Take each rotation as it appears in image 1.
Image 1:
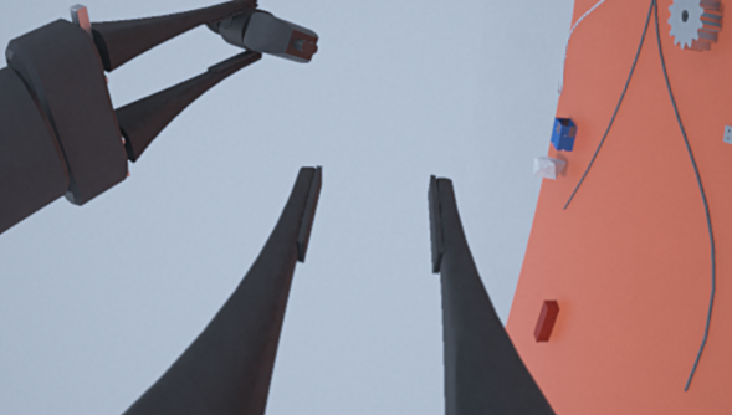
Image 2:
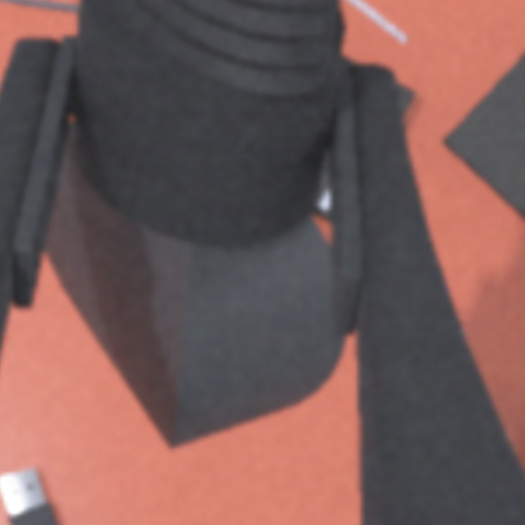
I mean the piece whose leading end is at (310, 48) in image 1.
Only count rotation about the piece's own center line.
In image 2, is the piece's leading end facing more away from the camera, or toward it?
away

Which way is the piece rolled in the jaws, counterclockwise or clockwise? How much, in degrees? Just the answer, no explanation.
clockwise, 31°

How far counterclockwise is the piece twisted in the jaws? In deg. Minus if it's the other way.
-31
